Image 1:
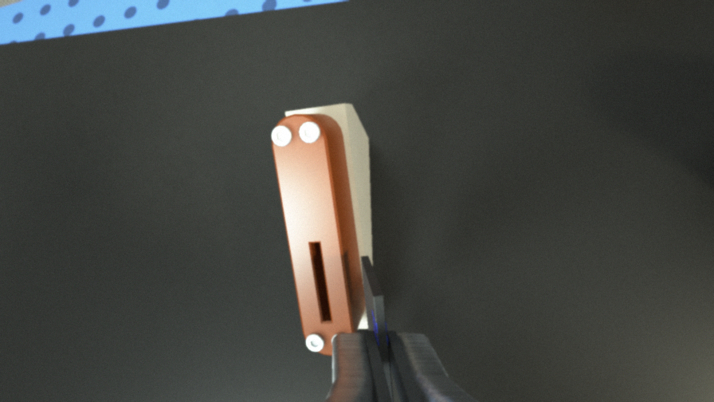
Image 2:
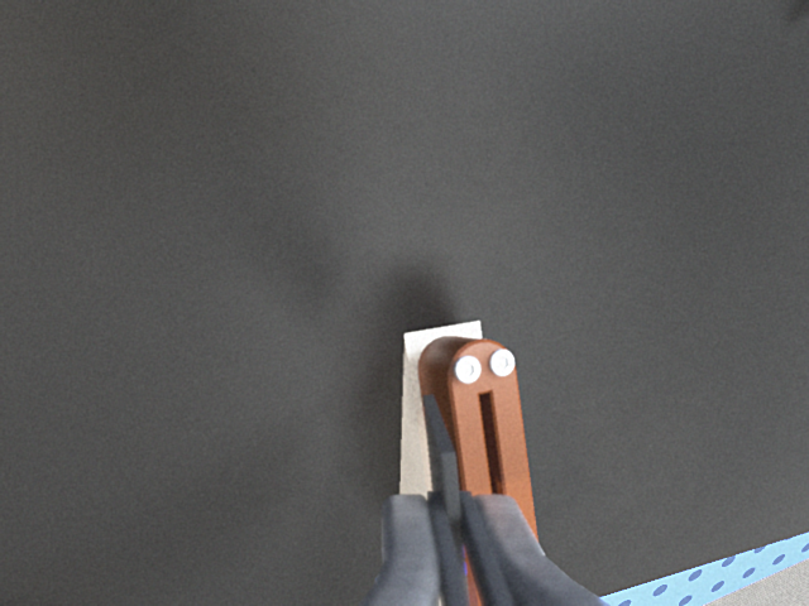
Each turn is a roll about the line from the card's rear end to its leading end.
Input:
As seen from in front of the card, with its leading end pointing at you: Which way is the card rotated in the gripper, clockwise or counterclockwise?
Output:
clockwise
